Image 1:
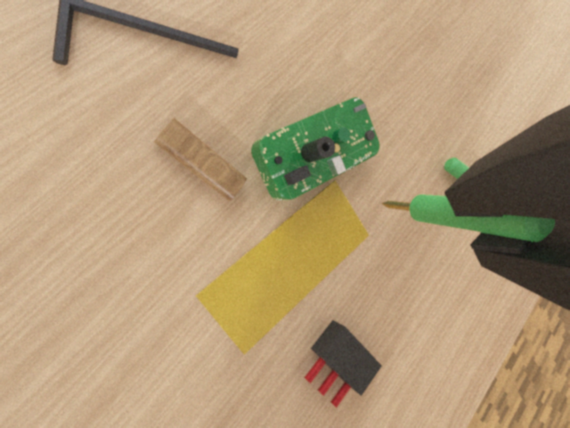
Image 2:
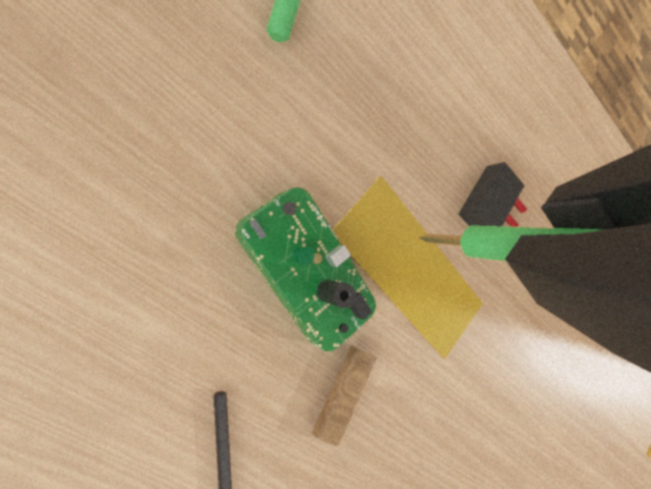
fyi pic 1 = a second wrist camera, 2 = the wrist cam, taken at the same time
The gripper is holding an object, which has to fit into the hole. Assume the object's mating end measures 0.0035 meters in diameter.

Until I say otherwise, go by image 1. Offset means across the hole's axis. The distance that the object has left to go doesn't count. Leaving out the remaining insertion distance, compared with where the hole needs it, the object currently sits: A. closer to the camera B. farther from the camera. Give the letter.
B

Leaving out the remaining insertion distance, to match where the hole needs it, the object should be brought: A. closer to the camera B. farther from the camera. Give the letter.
A

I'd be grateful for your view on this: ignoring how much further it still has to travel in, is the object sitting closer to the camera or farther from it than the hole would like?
farther

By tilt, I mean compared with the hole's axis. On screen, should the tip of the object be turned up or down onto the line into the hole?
down

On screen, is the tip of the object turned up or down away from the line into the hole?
up

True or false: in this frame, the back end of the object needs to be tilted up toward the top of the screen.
True

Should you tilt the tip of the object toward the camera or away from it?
toward

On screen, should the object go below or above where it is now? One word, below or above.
above
